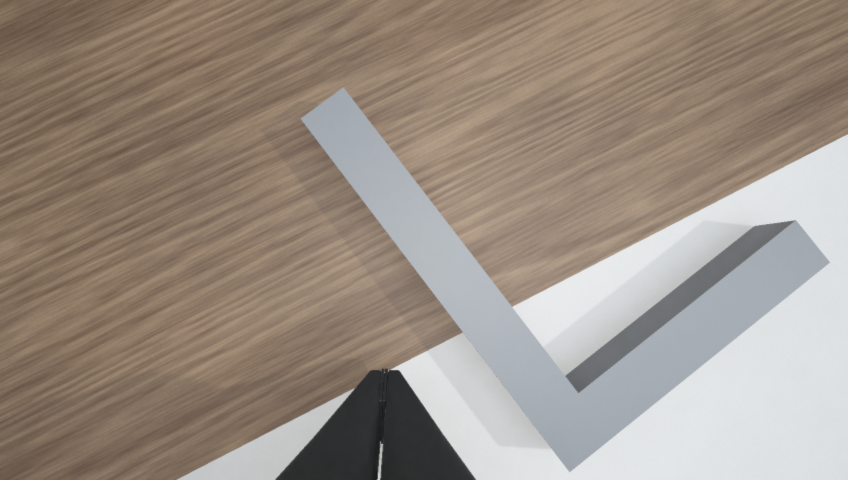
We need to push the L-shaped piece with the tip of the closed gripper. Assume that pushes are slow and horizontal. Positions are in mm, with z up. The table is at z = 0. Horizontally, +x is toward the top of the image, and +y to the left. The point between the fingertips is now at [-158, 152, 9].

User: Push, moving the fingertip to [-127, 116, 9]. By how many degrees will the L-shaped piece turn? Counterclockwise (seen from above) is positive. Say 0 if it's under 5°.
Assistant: -7
